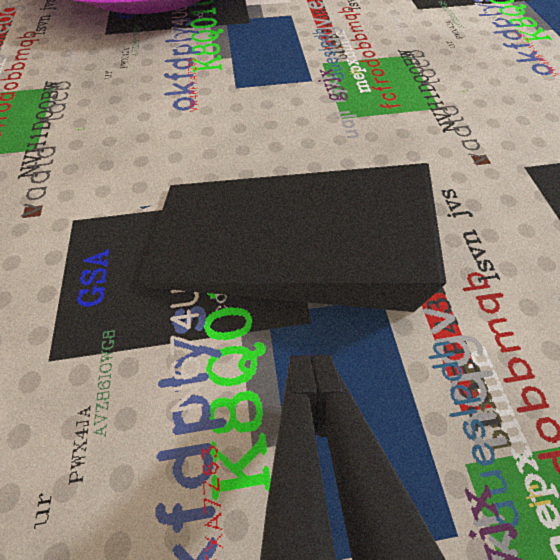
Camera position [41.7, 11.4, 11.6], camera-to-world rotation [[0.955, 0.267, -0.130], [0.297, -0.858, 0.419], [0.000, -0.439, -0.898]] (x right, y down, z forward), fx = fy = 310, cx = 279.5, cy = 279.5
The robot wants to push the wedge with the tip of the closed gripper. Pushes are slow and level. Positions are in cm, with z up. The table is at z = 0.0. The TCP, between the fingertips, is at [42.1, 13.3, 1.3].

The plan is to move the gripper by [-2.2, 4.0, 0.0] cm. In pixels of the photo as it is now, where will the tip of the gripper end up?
[281, 254]

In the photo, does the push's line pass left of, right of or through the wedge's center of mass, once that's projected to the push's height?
Left of it

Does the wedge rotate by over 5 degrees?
Yes

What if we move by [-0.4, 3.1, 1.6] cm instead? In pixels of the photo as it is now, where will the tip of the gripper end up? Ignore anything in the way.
[327, 267]
